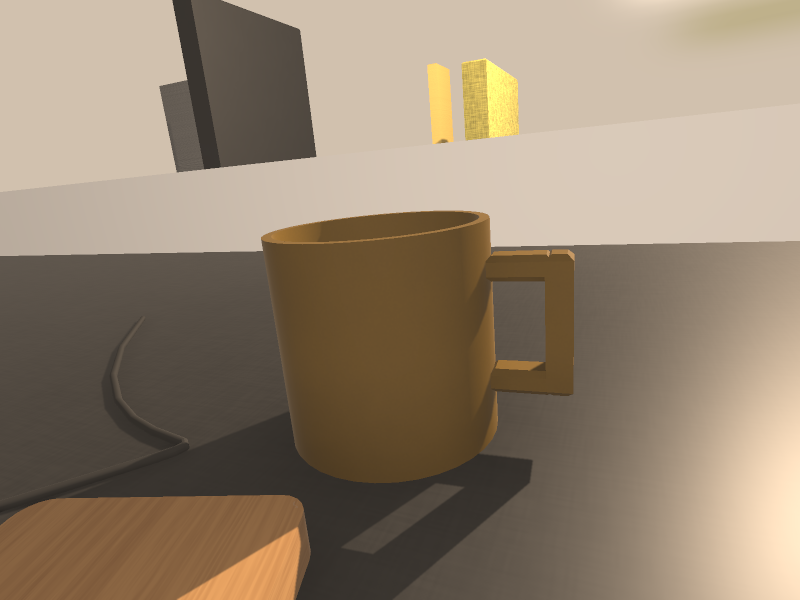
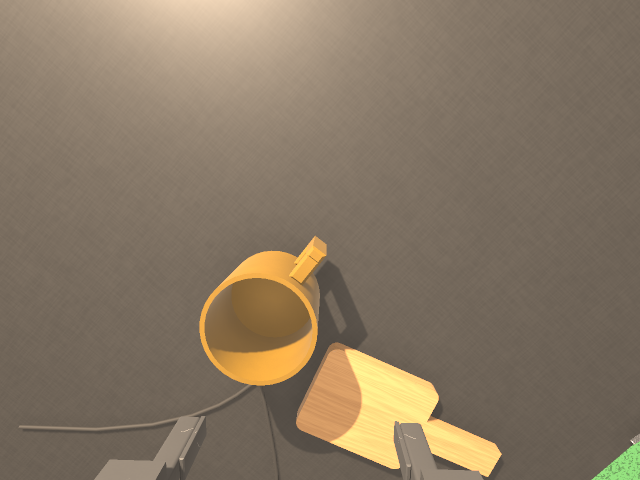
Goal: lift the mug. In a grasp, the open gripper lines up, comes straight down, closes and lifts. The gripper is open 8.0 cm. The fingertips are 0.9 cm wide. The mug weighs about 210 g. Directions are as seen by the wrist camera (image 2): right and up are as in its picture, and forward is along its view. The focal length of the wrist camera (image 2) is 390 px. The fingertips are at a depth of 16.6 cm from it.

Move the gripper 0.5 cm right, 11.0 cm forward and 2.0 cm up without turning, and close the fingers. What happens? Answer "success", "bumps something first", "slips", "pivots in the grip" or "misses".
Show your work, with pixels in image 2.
Open fingertips: (258, 323) and (371, 325)
Their height above the table: 7.3 cm
Way in: clear.
The fingers overlap it by 0.7 cm from their tips.
Width at the pads: 0.3 cm
Once gripped, the pads press on it head-on.
Weight: about 210 g
Center of mass: (272, 302), 3.6 cm horizontally from the middle of where it's gripped
The pads can hold that.
Answer: success

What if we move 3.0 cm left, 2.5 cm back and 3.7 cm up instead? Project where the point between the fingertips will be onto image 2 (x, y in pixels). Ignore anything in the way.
(214, 357)

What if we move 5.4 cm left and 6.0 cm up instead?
(174, 287)

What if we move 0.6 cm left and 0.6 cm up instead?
(286, 413)

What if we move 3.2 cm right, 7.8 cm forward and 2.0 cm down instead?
(357, 400)

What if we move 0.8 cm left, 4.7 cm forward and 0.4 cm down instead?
(289, 394)

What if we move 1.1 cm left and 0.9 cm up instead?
(274, 407)

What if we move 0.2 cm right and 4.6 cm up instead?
(304, 320)

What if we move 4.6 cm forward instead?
(304, 387)
